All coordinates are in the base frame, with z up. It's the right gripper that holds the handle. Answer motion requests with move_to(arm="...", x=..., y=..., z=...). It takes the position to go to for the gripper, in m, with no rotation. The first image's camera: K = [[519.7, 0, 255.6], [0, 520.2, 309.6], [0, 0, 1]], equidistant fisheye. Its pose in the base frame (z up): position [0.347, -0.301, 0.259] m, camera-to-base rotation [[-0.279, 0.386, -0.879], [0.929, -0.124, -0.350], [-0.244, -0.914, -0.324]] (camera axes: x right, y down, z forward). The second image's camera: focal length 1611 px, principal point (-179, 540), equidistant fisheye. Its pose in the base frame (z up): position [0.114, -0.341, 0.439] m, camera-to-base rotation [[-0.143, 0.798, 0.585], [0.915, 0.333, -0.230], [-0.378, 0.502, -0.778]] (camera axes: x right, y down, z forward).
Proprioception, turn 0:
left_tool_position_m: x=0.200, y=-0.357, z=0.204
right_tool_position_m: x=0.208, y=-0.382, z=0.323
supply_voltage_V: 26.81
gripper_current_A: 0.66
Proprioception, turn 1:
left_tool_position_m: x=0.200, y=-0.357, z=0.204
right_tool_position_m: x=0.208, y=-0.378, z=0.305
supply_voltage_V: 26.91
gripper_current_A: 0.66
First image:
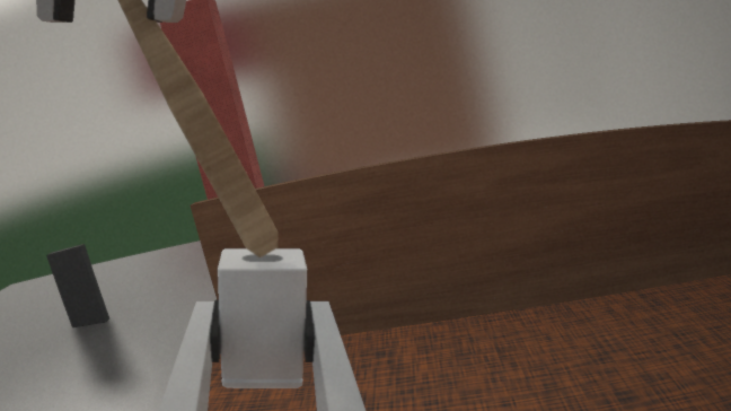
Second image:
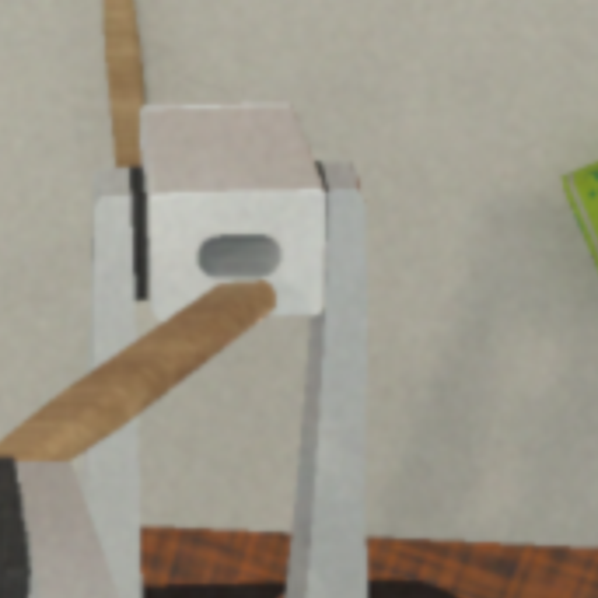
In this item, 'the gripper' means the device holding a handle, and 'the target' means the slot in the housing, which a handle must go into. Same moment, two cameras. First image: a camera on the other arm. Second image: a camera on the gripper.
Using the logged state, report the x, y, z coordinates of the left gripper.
x=0.200, y=-0.357, z=0.204
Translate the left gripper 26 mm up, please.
move_to(arm="left", x=0.200, y=-0.357, z=0.230)
